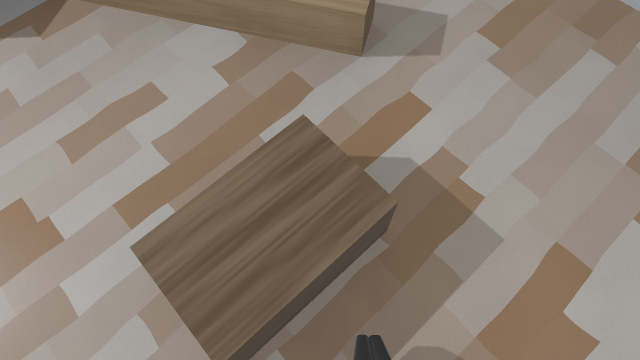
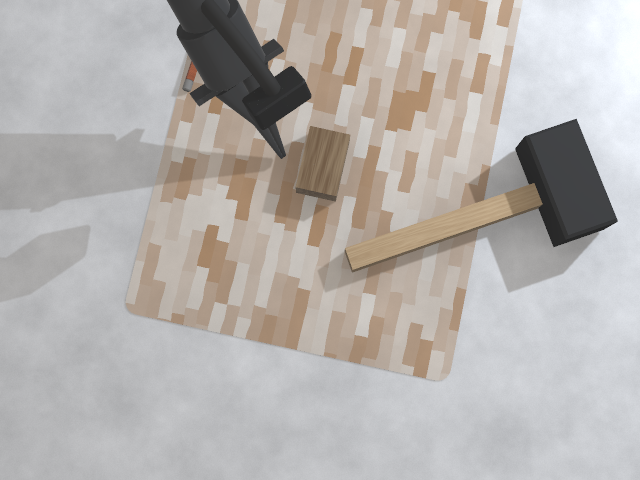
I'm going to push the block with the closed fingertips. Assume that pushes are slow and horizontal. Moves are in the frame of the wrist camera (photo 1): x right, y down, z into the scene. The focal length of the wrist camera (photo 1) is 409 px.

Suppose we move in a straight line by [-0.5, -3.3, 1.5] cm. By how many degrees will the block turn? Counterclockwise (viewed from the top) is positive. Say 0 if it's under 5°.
20
